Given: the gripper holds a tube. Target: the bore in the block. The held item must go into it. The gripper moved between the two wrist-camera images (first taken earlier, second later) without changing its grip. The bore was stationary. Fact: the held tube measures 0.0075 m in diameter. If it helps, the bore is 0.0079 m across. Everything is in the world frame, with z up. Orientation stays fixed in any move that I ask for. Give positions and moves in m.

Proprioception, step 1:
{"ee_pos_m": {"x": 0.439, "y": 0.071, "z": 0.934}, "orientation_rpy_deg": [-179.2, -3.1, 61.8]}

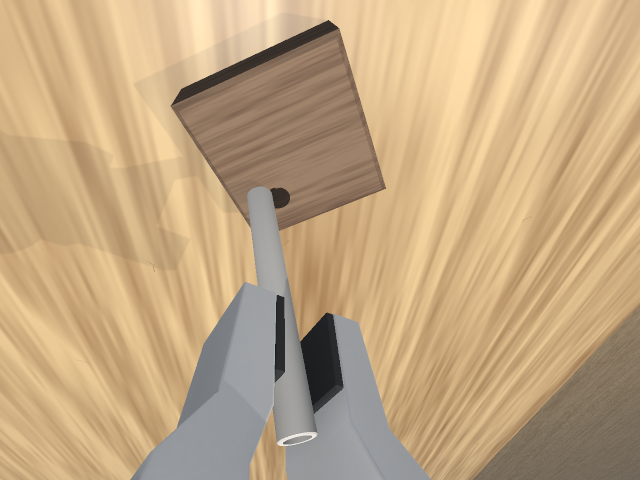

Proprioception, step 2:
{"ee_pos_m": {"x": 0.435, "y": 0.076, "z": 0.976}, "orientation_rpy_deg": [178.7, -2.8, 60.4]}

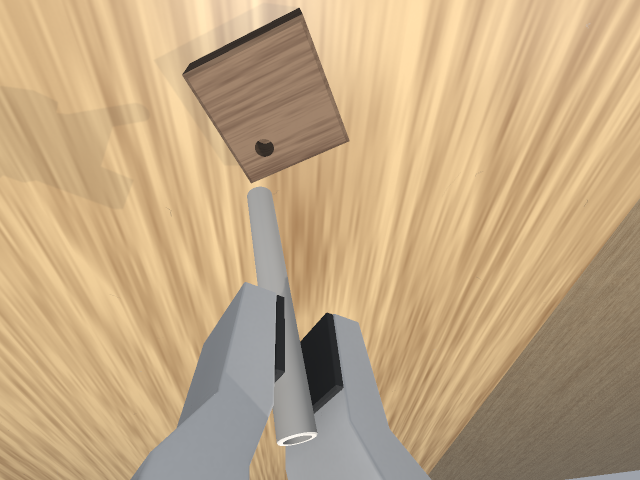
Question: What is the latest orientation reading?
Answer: [178.7, -2.8, 60.4]

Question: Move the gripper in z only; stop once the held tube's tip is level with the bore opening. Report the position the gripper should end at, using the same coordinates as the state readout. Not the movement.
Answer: {"x": 0.435, "y": 0.076, "z": 0.931}

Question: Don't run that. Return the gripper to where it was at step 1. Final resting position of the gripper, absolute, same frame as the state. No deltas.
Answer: {"x": 0.439, "y": 0.071, "z": 0.934}

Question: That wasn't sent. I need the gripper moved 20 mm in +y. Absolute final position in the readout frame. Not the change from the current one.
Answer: {"x": 0.435, "y": 0.096, "z": 0.976}
